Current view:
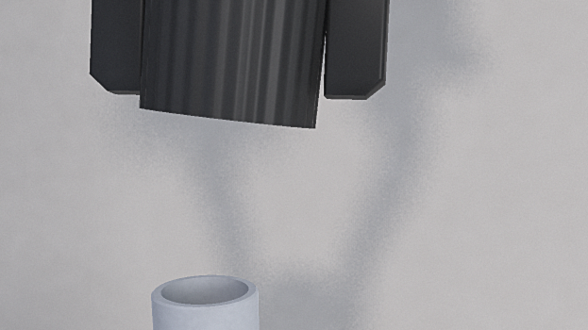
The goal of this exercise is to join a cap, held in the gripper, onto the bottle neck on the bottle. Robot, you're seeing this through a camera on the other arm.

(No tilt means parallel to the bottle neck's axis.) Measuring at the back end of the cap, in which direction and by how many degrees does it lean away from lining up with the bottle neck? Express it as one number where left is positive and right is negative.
-7°

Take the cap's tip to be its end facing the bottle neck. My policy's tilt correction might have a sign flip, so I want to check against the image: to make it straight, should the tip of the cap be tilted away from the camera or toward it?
The tip should be tilted away from the camera.

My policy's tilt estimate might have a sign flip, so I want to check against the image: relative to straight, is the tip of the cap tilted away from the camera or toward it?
The tip is tilted toward the camera.

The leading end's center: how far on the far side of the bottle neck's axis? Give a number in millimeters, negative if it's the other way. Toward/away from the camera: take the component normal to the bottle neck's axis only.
-1.8

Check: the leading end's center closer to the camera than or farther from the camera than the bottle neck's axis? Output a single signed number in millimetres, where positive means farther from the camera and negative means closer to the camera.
-1.8
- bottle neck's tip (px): (205, 289)
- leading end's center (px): (229, 118)
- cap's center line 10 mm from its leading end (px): (235, 38)
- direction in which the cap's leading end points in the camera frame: [-0.12, 0.97, 0.19]
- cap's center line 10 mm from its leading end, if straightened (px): (226, 37)
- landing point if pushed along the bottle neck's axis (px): (234, 292)
